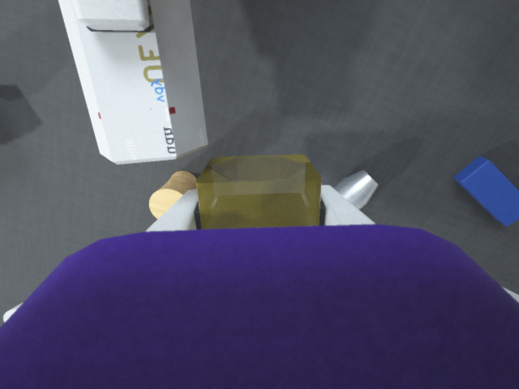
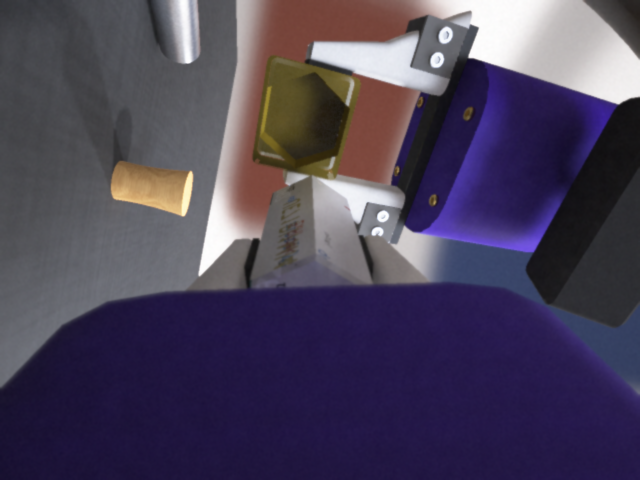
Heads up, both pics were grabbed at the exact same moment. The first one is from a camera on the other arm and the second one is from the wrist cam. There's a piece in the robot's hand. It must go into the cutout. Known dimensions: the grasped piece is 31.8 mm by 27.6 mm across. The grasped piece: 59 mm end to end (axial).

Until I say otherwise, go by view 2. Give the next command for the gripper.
Turn the piece 8 deg clockwise, as seen from its tail end. Move the piece 1 mm left and 32 mm up in the image. Then push it straight in.
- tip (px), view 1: [156, 152]
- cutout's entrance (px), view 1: [258, 166]
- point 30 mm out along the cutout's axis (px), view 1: [255, 71]
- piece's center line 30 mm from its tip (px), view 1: [134, 41]
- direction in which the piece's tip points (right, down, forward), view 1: [0.06, 0.93, 0.36]
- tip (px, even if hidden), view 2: [308, 214]
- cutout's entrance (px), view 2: [304, 123]
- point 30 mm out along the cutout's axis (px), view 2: [304, 136]
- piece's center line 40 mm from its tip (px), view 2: [309, 271]
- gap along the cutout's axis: 8 mm
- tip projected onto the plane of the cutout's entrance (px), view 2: [308, 207]
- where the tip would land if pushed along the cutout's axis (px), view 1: [160, 176]
